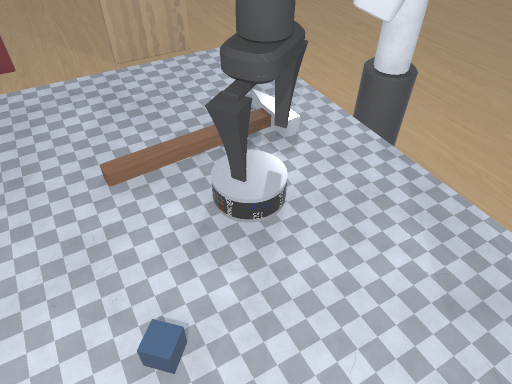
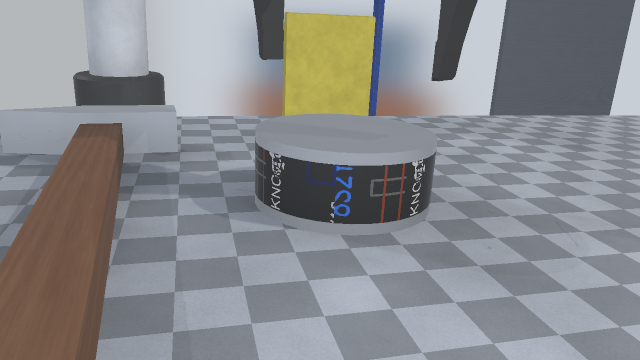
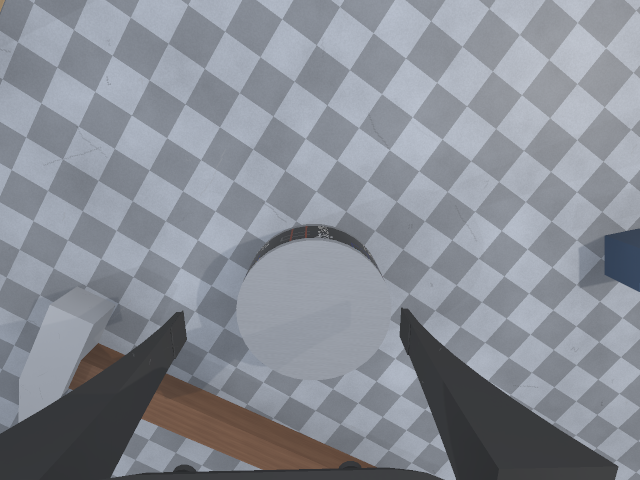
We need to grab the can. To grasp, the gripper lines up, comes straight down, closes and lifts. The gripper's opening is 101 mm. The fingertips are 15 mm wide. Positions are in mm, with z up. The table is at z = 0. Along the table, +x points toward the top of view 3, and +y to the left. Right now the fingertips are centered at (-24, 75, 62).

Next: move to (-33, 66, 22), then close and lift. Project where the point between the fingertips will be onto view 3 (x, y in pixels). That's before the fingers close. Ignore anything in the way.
(312, 302)

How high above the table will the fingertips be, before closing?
22 mm

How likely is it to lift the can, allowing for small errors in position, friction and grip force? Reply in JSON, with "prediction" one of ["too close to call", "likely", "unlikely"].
{"prediction": "likely"}

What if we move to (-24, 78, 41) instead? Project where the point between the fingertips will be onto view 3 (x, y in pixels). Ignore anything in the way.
(290, 303)

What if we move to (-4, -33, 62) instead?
(528, 283)

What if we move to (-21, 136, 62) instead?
(163, 319)

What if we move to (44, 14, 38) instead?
(419, 171)
